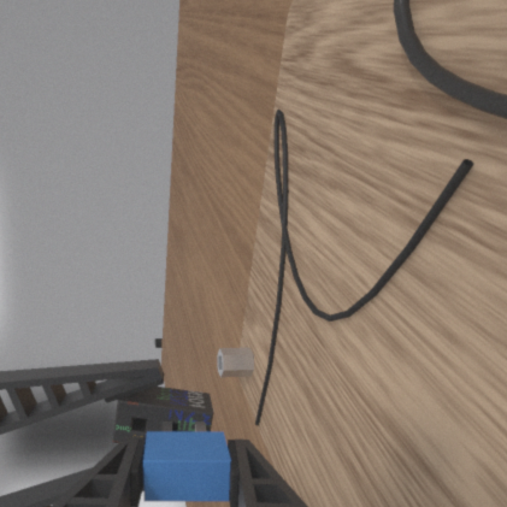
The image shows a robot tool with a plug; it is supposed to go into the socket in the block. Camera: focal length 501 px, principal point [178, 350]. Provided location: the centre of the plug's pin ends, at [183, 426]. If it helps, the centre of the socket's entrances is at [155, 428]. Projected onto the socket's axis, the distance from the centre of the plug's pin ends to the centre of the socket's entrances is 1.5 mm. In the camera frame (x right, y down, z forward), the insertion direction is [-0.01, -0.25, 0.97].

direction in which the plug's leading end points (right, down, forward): [-0.02, -0.24, 0.97]
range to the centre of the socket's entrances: 18.9 cm
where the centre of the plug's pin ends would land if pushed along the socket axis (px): [183, 424]
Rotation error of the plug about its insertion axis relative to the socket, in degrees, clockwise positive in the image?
-8
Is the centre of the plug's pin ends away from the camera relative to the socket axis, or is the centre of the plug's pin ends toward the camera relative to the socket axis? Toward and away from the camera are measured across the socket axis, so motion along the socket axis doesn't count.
toward
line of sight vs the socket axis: 24 degrees
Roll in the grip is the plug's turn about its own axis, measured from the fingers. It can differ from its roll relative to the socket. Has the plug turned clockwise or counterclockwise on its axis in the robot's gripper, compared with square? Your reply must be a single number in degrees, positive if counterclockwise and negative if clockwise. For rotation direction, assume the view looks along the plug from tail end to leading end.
0
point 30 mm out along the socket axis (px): [151, 466]
